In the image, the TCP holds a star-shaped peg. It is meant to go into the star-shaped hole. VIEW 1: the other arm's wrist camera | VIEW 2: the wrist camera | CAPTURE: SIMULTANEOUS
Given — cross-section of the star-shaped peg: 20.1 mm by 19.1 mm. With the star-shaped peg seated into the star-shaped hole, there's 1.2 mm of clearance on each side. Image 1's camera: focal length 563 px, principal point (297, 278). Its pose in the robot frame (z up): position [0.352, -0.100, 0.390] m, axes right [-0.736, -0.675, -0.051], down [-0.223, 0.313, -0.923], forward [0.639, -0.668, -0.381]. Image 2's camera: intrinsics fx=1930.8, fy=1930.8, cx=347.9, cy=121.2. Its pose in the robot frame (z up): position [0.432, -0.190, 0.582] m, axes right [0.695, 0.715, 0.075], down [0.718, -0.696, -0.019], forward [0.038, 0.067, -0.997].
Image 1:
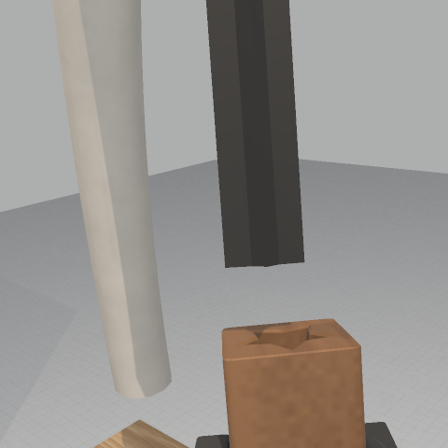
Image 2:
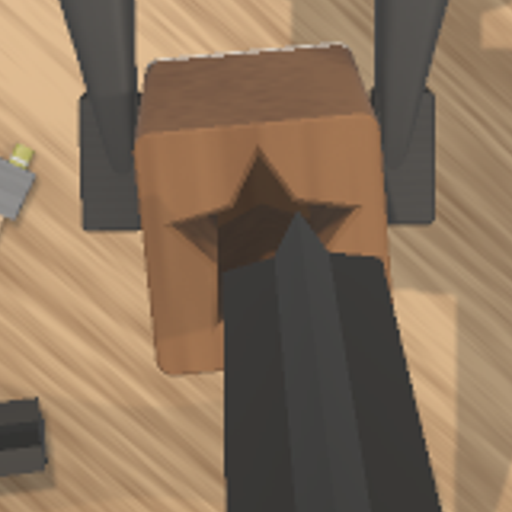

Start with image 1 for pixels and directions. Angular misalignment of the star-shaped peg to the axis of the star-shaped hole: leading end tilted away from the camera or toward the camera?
toward

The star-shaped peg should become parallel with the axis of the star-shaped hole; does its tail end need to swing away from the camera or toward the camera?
toward

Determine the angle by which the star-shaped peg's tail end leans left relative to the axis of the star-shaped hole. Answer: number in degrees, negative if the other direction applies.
0

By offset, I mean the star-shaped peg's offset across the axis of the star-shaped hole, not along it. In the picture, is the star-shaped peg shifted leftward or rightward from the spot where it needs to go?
It's shifted leftward.

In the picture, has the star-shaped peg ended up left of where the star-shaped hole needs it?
Yes
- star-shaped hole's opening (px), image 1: (285, 336)
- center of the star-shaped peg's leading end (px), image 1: (264, 264)
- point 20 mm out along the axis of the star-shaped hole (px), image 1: (280, 260)
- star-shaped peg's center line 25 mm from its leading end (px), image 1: (257, 166)
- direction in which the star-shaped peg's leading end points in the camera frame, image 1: [0.06, 0.99, 0.09]
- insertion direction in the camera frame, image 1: [0.06, 0.99, 0.14]
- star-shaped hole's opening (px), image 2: (266, 247)
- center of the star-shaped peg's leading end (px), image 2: (304, 289)
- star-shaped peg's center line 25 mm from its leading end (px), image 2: (314, 368)
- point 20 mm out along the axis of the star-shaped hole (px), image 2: (271, 294)
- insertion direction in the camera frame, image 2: [-0.07, -0.23, 0.97]
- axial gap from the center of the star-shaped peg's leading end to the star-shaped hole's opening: 19.4 mm
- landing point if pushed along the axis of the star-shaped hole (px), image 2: (297, 243)
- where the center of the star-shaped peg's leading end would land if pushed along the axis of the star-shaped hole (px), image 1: (269, 337)

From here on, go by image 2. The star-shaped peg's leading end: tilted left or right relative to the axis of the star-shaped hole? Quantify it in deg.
1° right
